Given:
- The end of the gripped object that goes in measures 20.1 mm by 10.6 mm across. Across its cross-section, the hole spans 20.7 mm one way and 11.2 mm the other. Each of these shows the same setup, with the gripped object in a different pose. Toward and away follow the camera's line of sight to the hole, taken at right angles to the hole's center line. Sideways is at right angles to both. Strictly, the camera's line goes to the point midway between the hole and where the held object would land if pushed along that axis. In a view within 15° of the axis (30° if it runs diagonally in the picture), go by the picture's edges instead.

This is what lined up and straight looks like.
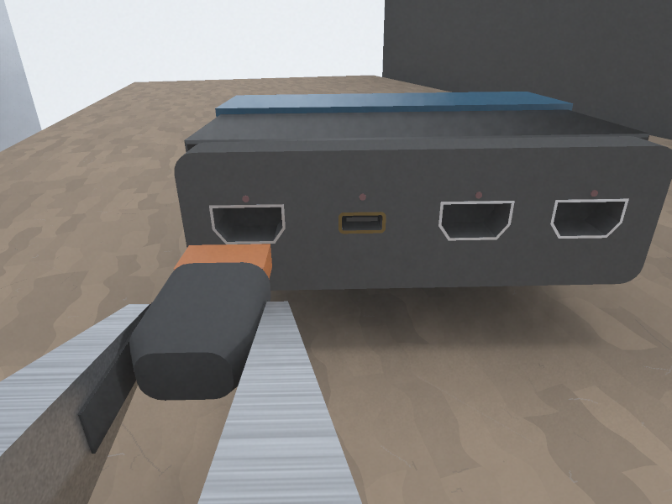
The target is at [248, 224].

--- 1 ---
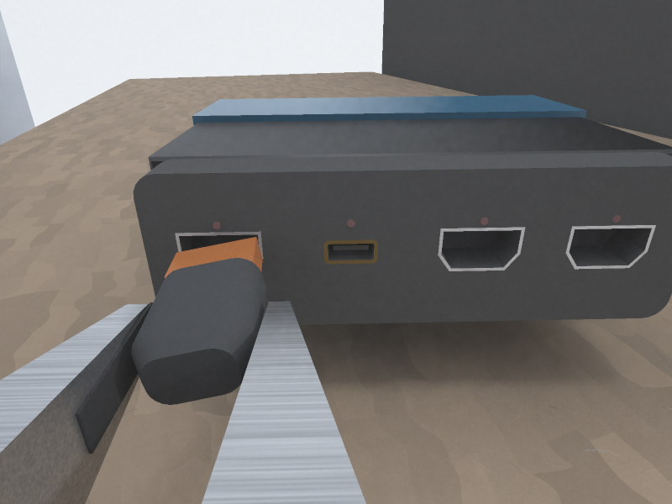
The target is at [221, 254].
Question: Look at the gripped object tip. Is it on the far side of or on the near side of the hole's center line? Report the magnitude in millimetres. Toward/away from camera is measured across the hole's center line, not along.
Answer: 1.8 mm to the near side

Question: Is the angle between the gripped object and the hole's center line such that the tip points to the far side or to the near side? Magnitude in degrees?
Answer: 2° to the far side

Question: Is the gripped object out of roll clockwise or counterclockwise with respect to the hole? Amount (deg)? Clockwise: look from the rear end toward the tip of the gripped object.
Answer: 9° counterclockwise

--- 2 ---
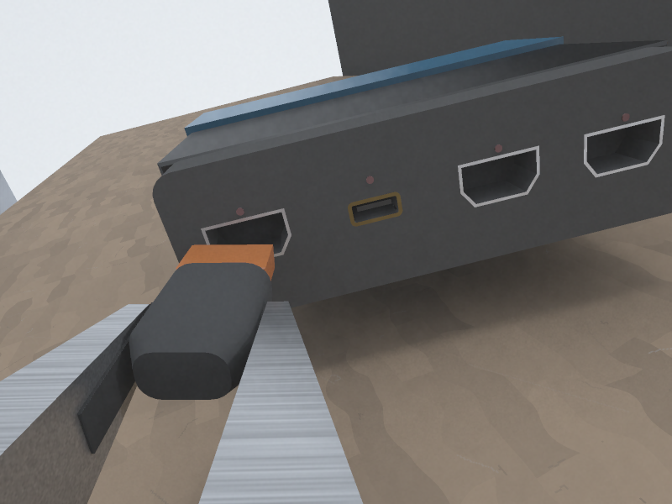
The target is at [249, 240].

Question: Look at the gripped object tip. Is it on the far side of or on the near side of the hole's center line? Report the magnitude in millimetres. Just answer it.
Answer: 3.6 mm to the far side

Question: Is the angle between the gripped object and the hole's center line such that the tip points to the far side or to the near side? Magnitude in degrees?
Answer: 3° to the near side

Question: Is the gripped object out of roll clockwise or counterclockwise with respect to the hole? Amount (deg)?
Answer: 12° clockwise

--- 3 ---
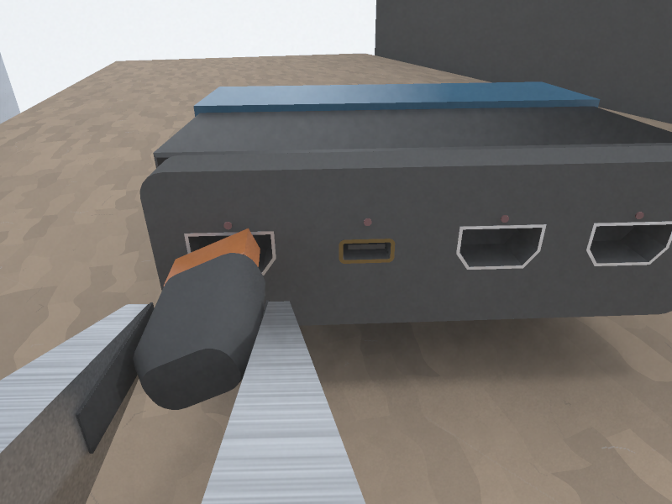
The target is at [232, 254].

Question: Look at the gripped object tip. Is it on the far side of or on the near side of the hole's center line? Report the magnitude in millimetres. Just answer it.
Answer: 0.9 mm to the far side

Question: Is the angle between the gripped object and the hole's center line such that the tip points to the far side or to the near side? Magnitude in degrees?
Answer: 2° to the far side

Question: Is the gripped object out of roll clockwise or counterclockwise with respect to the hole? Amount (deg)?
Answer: 22° counterclockwise

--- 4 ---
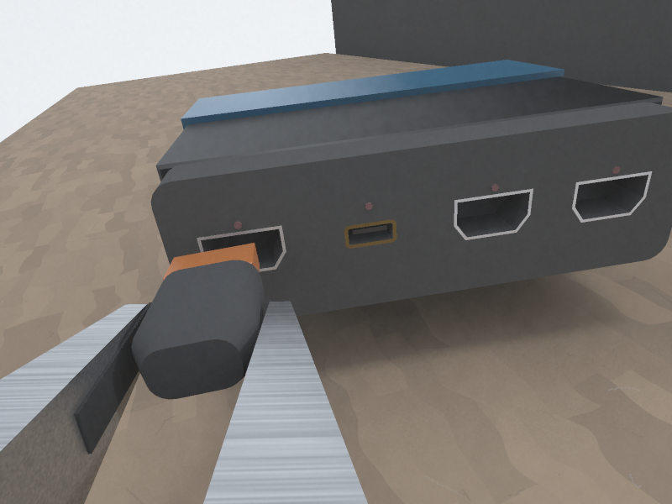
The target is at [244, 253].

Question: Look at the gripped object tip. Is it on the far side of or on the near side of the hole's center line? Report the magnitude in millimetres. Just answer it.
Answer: 1.7 mm to the far side

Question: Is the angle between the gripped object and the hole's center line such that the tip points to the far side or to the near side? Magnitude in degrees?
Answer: 6° to the far side

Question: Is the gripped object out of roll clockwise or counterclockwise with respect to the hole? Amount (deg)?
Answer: 2° counterclockwise

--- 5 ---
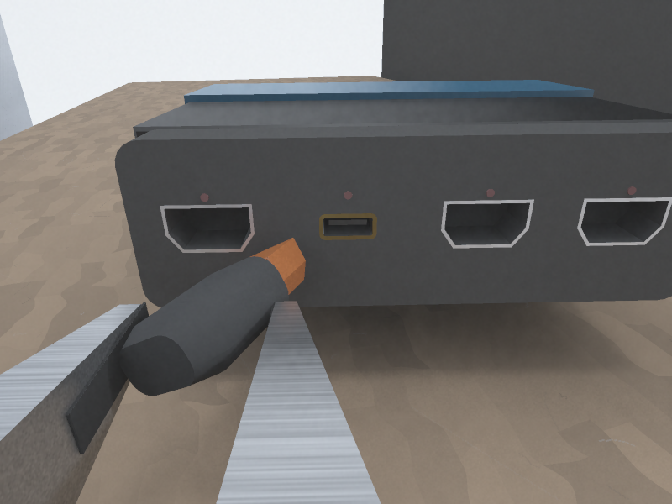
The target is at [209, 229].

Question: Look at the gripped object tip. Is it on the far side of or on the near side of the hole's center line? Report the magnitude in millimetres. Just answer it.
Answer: 1.8 mm to the far side

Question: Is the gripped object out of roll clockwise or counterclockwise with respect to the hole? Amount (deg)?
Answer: 29° counterclockwise
